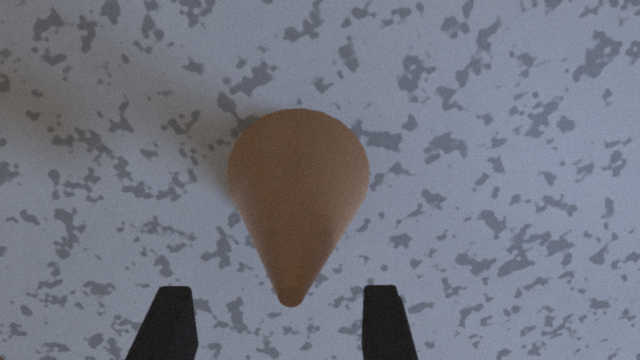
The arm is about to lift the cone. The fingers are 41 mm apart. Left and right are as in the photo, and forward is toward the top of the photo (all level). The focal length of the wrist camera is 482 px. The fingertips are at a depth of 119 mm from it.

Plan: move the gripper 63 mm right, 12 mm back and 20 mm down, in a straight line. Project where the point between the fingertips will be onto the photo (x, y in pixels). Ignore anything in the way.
[499, 301]

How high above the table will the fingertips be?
50 mm

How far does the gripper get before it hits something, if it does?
About 21 mm

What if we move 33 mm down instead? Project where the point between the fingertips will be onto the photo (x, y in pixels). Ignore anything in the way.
[285, 244]

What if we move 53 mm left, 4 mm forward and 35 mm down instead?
[113, 230]
